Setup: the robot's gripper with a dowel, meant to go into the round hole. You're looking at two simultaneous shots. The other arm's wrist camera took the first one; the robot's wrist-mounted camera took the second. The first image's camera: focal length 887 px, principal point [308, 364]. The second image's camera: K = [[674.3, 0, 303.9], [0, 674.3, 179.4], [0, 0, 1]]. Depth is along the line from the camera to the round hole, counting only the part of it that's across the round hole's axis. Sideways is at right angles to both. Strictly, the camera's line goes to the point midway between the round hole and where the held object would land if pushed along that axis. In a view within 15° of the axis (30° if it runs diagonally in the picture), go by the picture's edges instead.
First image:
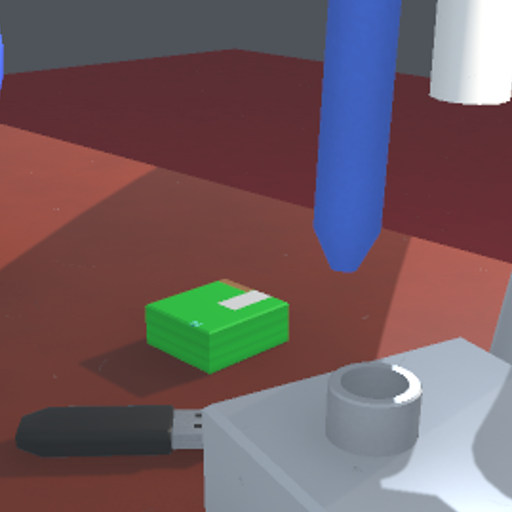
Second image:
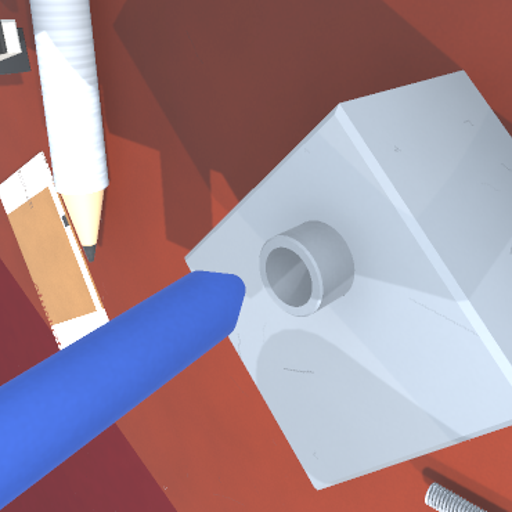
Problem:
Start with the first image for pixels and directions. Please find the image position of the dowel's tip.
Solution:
[343, 269]
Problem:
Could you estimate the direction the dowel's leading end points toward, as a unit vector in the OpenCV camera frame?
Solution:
[-0.07, 0.95, 0.30]
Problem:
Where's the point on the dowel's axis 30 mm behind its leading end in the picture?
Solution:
[360, 62]
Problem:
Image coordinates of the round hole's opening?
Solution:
[374, 382]
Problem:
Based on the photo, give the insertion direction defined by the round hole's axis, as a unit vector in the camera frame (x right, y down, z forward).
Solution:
[-0.03, 0.89, 0.45]
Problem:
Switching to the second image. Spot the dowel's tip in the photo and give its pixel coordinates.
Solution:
[234, 286]
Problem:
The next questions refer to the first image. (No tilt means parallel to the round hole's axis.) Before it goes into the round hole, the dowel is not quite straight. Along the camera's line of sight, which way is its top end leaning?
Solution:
Away from the camera
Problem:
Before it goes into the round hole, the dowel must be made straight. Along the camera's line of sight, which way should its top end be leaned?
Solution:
Toward the camera
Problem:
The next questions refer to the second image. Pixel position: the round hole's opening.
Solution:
[288, 277]
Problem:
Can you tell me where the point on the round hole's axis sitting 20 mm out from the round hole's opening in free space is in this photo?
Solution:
[198, 323]
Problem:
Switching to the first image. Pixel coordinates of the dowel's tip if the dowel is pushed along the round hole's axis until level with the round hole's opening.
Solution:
[339, 365]
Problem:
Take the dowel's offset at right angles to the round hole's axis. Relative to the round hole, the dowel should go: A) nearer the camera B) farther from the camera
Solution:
A
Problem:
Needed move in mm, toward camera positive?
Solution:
5 mm
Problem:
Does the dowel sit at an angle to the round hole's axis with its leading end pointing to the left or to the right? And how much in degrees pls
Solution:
left, 2°
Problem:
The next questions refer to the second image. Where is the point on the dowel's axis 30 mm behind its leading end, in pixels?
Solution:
[71, 397]
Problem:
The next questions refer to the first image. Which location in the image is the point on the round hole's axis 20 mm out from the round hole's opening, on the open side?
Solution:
[383, 260]
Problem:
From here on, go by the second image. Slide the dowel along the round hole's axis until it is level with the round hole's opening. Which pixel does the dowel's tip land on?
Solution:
[307, 250]
